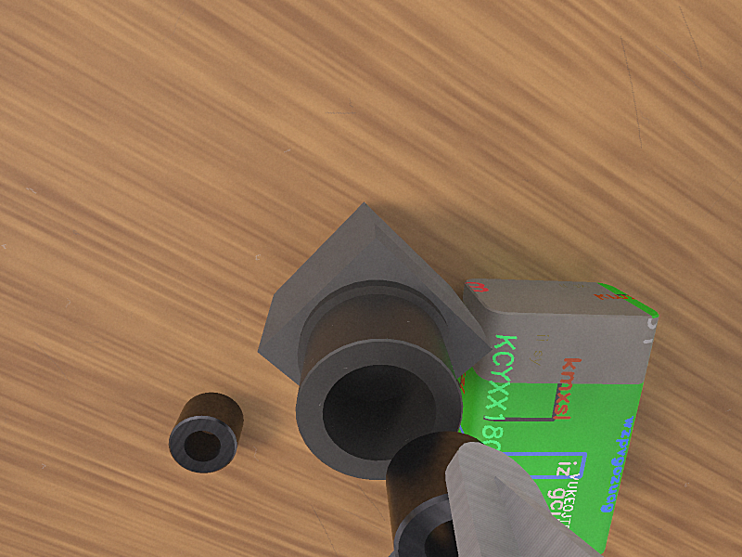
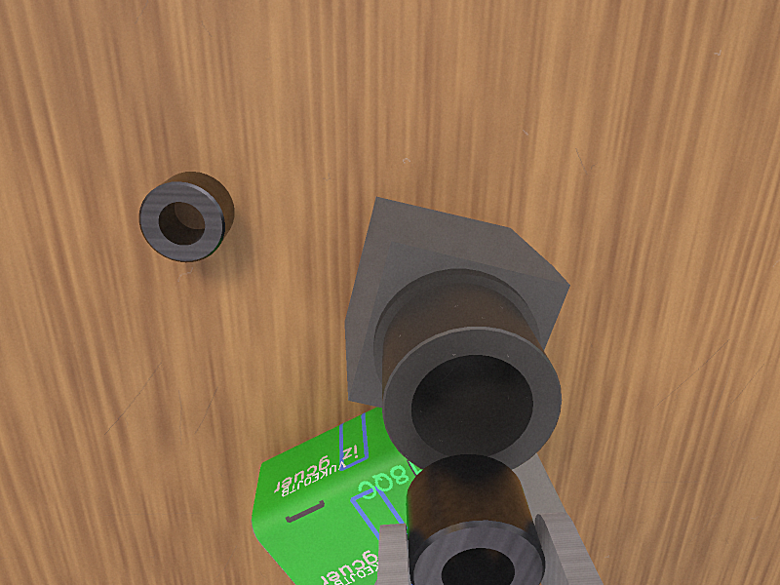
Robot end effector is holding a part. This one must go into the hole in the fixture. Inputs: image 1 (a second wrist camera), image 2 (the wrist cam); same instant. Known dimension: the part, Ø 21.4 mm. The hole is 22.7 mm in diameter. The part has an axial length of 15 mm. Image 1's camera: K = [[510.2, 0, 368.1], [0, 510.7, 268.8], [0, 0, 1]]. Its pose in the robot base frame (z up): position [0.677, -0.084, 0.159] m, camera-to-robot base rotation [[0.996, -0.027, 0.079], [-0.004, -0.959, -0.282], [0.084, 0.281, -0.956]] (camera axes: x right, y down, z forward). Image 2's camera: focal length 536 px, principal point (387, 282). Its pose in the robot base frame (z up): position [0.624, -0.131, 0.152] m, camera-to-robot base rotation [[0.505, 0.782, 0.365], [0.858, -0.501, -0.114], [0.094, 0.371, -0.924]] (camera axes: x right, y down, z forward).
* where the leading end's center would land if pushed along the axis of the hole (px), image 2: (459, 472)

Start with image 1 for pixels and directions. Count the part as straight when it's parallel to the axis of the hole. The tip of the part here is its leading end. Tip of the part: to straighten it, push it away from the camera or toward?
Away

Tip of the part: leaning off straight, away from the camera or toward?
Toward
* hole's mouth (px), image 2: (472, 409)
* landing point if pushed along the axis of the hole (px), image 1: (435, 450)
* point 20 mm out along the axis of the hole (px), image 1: (384, 490)
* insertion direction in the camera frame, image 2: [-0.01, -0.35, 0.94]
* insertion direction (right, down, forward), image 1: [-0.02, -0.34, 0.94]
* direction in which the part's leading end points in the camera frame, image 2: [-0.01, -0.40, 0.92]
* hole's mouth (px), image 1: (379, 414)
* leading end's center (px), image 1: (441, 476)

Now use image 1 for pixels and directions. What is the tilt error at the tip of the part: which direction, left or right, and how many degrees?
Left, 2.2°
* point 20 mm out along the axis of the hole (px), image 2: (492, 485)

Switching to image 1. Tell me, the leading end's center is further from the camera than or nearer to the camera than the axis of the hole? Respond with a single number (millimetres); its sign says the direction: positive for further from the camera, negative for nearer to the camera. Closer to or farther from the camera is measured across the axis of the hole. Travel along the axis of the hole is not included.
10.4

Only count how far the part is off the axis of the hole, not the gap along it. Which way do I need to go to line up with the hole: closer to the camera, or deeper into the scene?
Closer to the camera.
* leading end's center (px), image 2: (464, 500)

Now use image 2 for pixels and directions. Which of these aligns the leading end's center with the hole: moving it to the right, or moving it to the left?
right

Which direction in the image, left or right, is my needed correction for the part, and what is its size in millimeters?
Right, 5.1 mm
